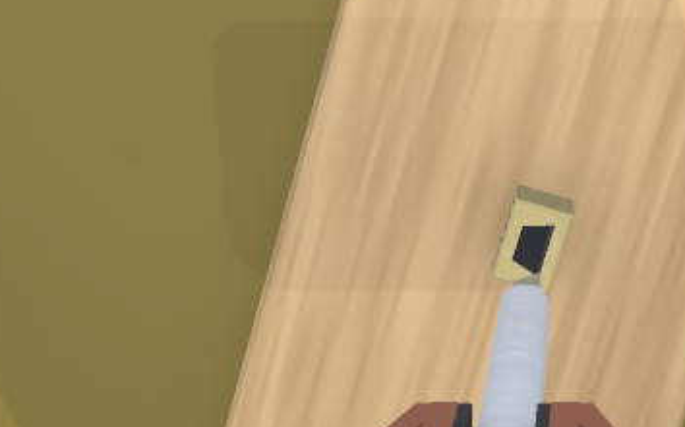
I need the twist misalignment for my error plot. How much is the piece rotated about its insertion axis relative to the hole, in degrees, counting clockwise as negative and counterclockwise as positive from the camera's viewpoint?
17°
